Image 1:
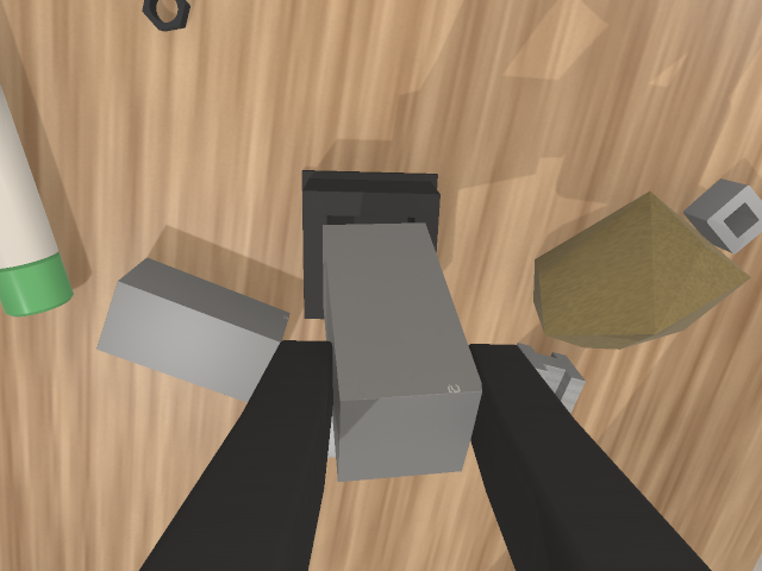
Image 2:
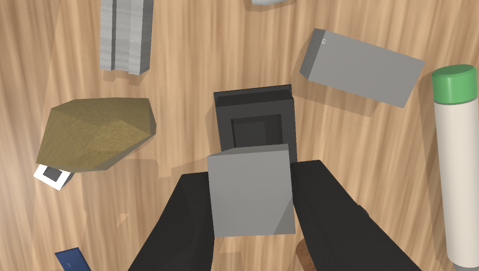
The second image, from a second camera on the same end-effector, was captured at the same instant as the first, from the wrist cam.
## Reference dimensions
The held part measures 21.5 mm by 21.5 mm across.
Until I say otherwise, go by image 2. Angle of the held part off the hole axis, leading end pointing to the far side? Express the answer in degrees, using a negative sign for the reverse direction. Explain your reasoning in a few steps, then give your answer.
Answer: Leading end at x=262, y=172
30 mm back along its center line: x=255, y=184
If it were straight, that would be at x=269, y=216
The difference has a component of 29.5 px to the near side
At about 2.82 px/mm, that's 29.5 / 2.82 = 10.5 mm
Its back end leans asin(10.5 / 30) = 20° that way, so its leading end points to the far side
Answer: 20
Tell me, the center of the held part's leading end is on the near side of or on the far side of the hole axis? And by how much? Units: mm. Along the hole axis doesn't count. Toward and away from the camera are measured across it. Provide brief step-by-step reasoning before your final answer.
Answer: Image 2: leading end at x=262, y=172, hole at x=258, y=139
Image 1: leading end at x=372, y=264, hole at x=370, y=258
Let g be the gap along the axis, d the offset away from image 2's camera, and s the offset to the right in image 2
s ≈ -0.1 mm
In image 2 it looks 13.2 mm out along the axis: 0.36 g + 0.93 d = 13.2
In image 1 it looks 1.3 mm out along the axis: 0.29 g - 0.96 d - 0.04 s = 1.3
Solving: g = 22.6 mm, d = 5.5 mm
Answer: far side, 5.5 mm
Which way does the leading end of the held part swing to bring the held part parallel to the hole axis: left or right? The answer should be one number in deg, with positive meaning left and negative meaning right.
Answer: 5
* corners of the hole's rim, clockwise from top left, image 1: x=327, y=215, x=415, y=217, x=410, y=299, x=327, y=298
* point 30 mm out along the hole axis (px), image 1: x=373, y=299
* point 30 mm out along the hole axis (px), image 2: x=262, y=168
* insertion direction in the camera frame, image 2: [-0.01, -0.34, 0.94]
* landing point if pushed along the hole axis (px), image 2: x=259, y=150
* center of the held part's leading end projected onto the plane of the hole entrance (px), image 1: x=369, y=238
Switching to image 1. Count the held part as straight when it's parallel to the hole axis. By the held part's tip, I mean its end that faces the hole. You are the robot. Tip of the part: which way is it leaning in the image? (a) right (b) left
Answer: b
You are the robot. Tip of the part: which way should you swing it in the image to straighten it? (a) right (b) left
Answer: a
